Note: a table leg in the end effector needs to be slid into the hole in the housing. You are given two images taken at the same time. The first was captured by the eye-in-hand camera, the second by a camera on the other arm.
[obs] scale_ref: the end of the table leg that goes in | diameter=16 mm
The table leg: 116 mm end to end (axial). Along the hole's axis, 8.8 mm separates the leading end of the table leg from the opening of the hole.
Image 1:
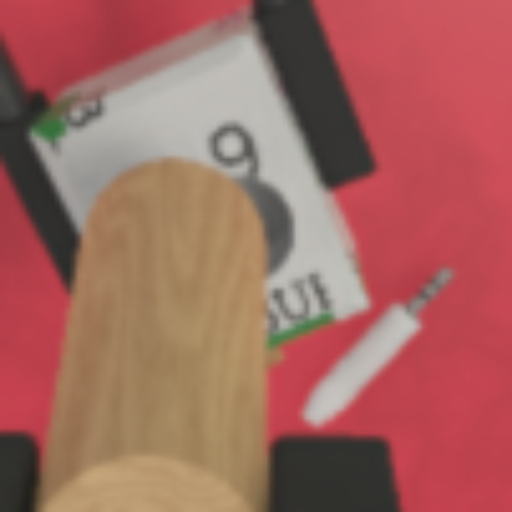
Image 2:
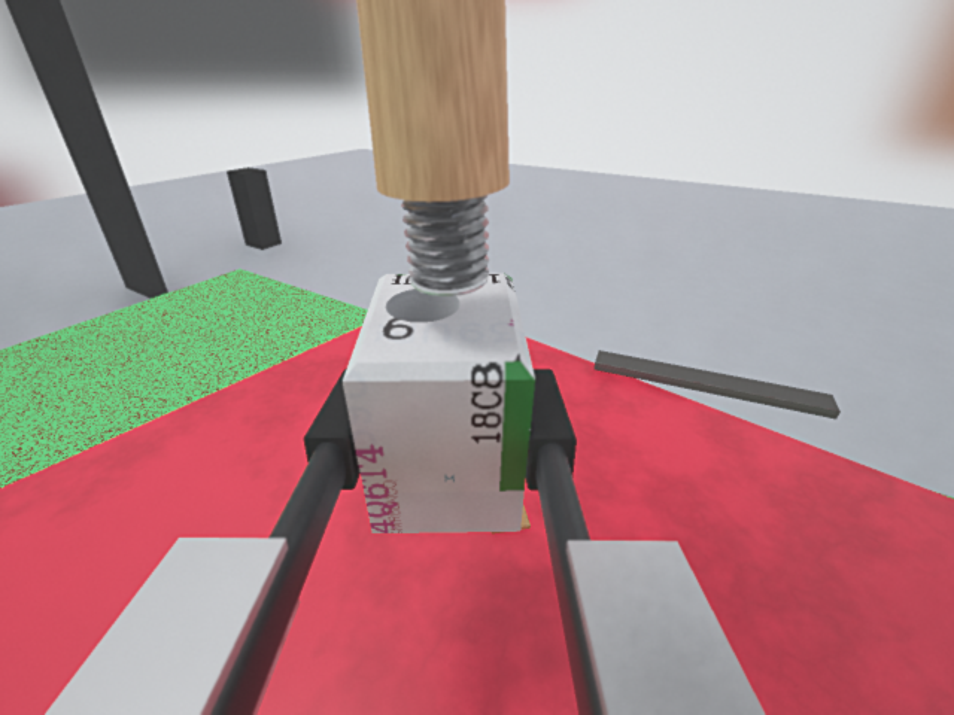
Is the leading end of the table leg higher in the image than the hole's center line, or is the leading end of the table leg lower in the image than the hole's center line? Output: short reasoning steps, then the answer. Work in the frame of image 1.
Tip at [176, 219], hole at [238, 231]
Gap along the axis ≈ 8.8 mm
Pushed straight in, it lands at [179, 206]
Its miss has a component of 25.2 px toward the top of the picture
Scale that way ≈ 6.8 px/mm
Offset = 25.2 / 6.8 = 3.7 mm
Final answer: higher

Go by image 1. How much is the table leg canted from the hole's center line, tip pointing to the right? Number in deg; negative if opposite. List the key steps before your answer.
Tip at [176, 219]
50 mm back along its center line: [168, 314]
If it were straight, that would be at [153, 318]
The difference has a component of 15.4 px to the right
At about 9.22 px/mm, that's 15.4 / 9.22 = 1.7 mm
Its tail end leans asin(1.7 / 50) = 2° that way, so its tip points to the left
Final answer: -2
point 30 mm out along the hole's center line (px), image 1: [235, 283]
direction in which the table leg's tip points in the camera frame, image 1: [-0.03, -0.32, 0.95]
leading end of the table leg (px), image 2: [449, 280]
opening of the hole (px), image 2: [423, 304]
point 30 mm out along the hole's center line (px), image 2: [413, 160]
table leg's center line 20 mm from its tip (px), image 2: [442, 175]
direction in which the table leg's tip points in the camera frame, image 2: [0.04, 0.84, 0.55]
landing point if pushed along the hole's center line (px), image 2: [450, 319]

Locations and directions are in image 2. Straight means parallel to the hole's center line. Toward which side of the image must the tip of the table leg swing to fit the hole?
Left

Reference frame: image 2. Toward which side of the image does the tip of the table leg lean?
Right
